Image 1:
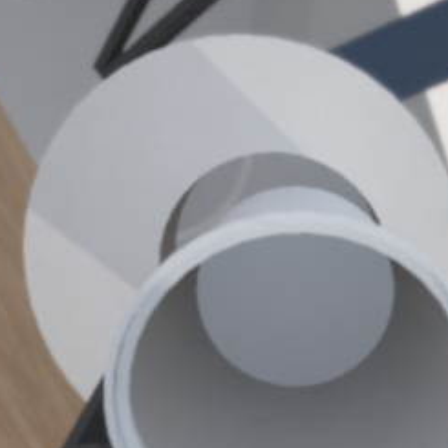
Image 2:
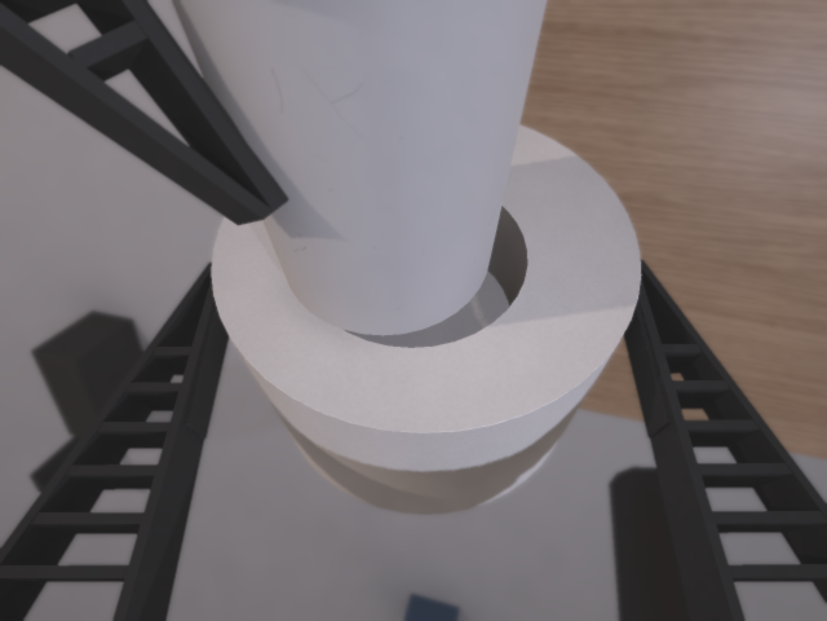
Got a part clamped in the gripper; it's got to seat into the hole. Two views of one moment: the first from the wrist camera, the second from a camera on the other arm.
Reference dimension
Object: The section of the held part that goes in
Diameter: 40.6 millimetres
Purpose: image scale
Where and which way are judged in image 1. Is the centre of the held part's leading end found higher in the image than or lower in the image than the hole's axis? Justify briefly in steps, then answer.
Leading end at [295, 293], hole at [274, 273]
Gap along the axis ≈ 2.2 mm
Pushed straight in, it lands at [295, 290]
Its miss has a component of 17.1 px down in the image
Scale that way ≈ 4.95 px/mm
Offset = 17.1 / 4.95 = 3.5 mm
Answer: lower

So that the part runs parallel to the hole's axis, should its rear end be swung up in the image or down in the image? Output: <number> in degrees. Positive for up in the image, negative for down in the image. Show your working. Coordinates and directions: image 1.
Leading end at [295, 293]
50 mm back along its center line: [299, 385]
If it were straight, that would be at [298, 390]
The difference has a component of 4.8 px up in the image
At about 7.05 px/mm, that's 4.8 / 7.05 = 0.7 mm
Its rear end leans asin(0.7 / 50) = 1° that way, so its leading end points down in the image
Answer: -1

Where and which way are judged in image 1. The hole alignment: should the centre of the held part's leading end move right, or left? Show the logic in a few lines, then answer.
Leading end at [295, 293], hole at [274, 273]
Gap along the axis ≈ 2.2 mm
Pushed straight in, it lands at [295, 290]
Its miss has a component of 20.8 px right
Scale that way ≈ 5.03 px/mm
Offset = 20.8 / 5.03 = 4.1 mm
Answer: left

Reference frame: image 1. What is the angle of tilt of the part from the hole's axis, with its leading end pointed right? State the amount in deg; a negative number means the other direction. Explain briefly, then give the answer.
Leading end at [295, 293]
50 mm back along its center line: [299, 385]
If it were straight, that would be at [298, 390]
The difference has a component of 1.0 px right
At about 7.62 px/mm, that's 1.0 / 7.62 = 0.1 mm
Its rear end leans asin(0.1 / 50) = 0° that way
Answer: 0
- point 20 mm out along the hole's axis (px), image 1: [272, 300]
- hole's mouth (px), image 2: [414, 250]
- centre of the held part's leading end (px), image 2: [387, 247]
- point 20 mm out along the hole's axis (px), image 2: [411, 171]
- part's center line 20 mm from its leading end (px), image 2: [380, 166]
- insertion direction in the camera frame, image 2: [0.01, 0.57, 0.82]
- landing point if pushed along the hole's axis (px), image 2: [387, 254]
